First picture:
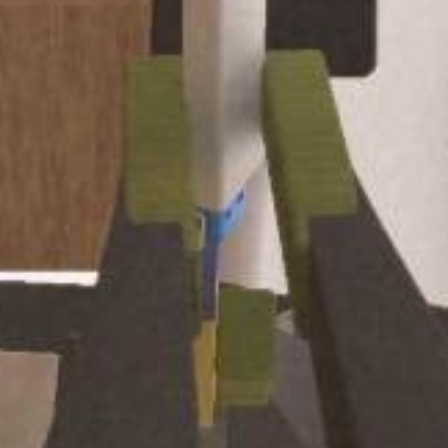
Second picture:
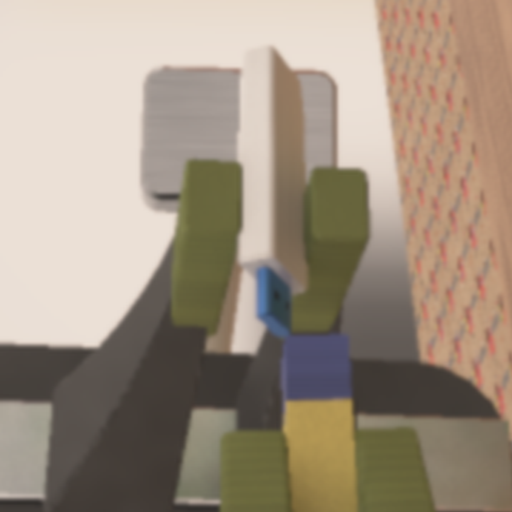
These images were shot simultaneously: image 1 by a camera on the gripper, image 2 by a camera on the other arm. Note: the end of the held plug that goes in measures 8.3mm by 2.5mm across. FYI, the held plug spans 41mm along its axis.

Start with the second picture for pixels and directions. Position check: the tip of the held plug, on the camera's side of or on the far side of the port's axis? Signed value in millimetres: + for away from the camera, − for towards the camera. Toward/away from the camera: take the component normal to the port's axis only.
4.7
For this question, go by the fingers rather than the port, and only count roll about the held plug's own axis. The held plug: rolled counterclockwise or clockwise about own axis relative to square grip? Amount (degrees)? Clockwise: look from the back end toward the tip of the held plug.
Clockwise, 30.5°
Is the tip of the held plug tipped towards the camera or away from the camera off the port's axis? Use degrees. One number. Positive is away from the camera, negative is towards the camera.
-6.0
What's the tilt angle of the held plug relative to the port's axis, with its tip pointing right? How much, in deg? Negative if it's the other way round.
-1.2
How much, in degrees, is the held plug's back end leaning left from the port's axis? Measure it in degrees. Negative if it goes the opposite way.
-1.2
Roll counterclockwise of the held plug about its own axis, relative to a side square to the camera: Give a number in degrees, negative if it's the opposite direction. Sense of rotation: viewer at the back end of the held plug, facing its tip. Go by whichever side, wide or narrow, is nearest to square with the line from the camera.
-22.9
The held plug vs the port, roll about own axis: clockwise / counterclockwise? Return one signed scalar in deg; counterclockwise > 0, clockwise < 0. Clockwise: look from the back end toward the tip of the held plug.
-24.2
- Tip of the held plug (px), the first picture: (225, 224)
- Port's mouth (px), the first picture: (188, 233)
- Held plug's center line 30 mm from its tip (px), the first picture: (224, 19)
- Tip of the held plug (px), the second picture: (273, 326)
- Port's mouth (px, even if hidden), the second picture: (313, 350)
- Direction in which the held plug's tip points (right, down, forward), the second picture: [0.01, 0.83, -0.56]
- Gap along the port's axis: 4.9 mm
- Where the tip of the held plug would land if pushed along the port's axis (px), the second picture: (274, 362)
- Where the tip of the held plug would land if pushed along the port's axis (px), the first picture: (224, 258)
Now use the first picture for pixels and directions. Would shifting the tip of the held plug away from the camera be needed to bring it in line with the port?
Yes
